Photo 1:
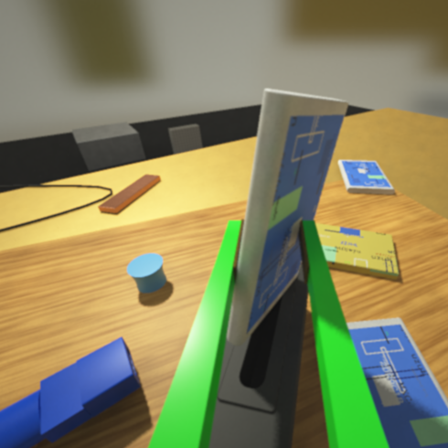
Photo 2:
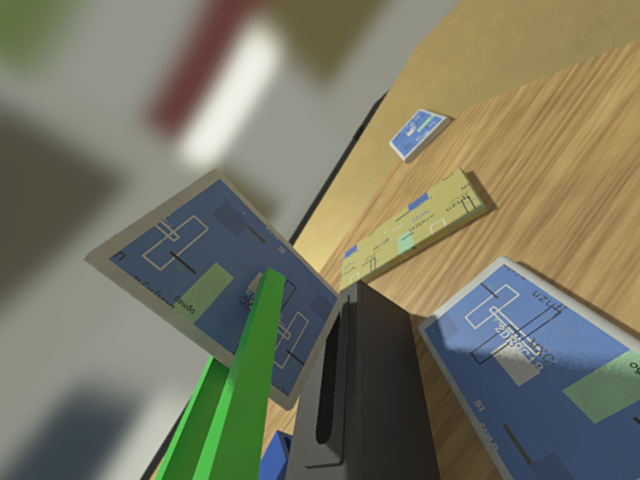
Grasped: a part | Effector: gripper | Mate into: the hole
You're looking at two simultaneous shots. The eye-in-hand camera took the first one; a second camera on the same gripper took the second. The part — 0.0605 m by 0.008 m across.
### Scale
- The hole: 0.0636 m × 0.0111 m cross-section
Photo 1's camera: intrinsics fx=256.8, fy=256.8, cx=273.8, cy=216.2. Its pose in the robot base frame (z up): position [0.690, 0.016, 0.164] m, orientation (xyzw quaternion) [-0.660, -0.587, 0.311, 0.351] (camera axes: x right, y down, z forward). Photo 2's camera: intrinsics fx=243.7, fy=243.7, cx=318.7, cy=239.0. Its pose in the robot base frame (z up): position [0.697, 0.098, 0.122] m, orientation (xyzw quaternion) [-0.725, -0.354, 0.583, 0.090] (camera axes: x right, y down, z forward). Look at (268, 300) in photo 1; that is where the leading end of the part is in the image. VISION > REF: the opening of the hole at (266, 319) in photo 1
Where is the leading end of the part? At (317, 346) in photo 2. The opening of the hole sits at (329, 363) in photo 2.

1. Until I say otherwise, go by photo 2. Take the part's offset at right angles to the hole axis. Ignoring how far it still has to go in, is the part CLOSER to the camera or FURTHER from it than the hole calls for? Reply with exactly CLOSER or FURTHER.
FURTHER
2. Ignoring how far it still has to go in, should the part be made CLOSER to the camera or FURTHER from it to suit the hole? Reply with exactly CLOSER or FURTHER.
CLOSER
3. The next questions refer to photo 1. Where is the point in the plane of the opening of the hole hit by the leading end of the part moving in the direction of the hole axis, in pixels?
(268, 310)
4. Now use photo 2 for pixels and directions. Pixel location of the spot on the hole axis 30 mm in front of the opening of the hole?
(279, 338)
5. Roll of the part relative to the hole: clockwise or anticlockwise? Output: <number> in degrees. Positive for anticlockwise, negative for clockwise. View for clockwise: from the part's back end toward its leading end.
-19
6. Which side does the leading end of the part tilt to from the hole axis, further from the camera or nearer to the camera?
Further
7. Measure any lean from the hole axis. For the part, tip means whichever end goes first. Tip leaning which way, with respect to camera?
Away from the camera.
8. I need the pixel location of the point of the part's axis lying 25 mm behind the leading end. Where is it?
(284, 316)
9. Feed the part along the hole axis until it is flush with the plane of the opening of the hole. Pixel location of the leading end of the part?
(330, 353)
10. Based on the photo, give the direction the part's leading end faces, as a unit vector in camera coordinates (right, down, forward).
[0.65, 0.71, 0.28]
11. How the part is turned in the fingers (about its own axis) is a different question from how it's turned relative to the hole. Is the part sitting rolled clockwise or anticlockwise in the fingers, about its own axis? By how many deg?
30° clockwise
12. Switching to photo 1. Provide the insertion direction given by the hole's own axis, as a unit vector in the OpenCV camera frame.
[0.00, 0.83, 0.56]
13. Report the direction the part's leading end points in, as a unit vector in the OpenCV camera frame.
[-0.18, 0.87, 0.46]
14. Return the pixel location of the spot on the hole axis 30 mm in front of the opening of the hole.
(265, 279)
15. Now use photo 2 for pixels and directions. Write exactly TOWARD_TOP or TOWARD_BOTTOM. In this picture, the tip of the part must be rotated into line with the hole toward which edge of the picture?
TOWARD_TOP
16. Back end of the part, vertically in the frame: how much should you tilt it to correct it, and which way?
12°, down
